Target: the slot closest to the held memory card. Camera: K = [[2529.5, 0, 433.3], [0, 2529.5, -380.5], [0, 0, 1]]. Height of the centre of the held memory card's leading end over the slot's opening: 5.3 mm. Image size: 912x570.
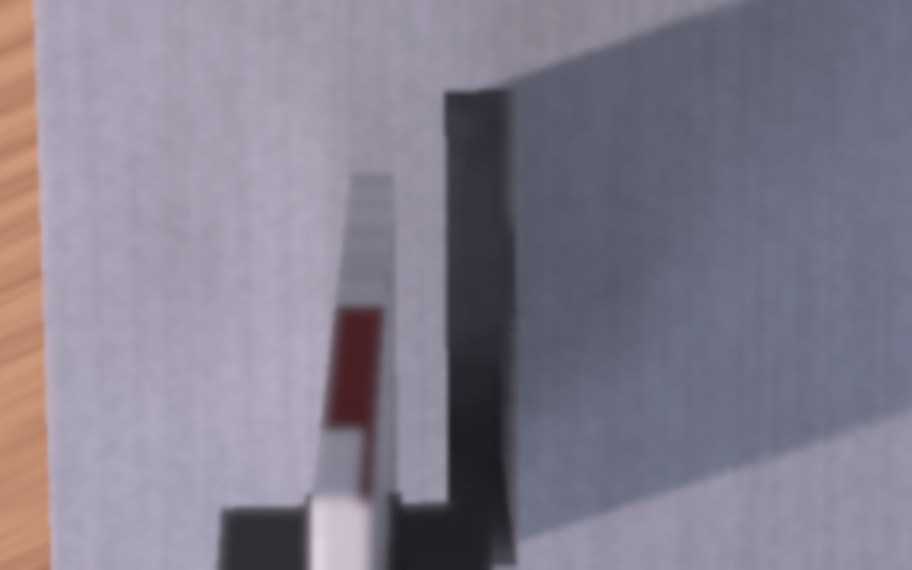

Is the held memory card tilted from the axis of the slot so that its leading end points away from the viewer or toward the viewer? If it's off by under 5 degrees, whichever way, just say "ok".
ok
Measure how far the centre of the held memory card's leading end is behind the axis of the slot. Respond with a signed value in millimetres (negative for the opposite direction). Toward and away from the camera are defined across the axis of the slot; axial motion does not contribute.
1
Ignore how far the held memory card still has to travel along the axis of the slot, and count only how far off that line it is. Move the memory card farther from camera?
No
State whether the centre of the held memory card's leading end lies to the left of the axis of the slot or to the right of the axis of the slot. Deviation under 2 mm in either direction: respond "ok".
Left
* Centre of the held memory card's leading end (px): [375, 408]
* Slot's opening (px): [481, 332]
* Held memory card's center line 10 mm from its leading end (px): [368, 510]
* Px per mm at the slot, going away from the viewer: 18.7
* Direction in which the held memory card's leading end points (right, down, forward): [0.01, -0.15, 0.99]
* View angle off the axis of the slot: 24 degrees
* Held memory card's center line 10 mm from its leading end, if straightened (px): [379, 508]
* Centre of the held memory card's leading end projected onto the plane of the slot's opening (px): [373, 360]
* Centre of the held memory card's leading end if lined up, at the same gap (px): [487, 377]
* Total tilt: 3 degrees
